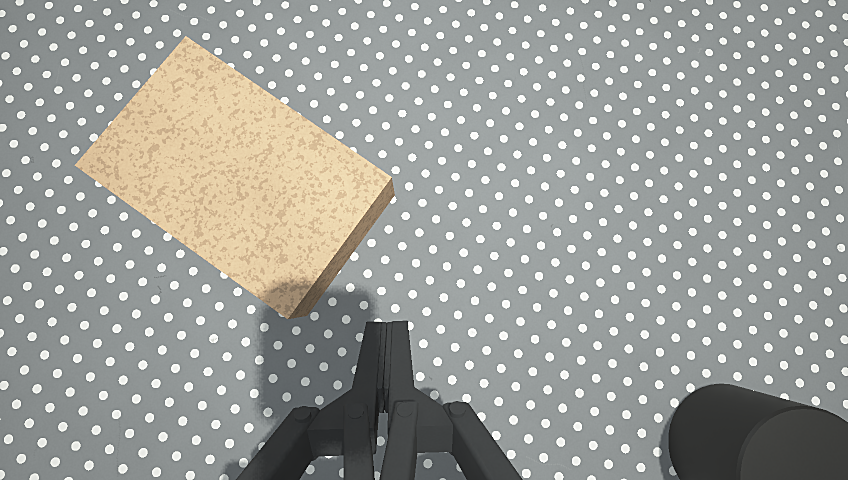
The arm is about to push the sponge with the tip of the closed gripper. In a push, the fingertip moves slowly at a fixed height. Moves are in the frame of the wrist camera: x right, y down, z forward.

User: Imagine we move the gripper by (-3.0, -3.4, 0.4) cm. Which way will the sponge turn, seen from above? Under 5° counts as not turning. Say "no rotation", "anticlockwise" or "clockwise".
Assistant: no rotation
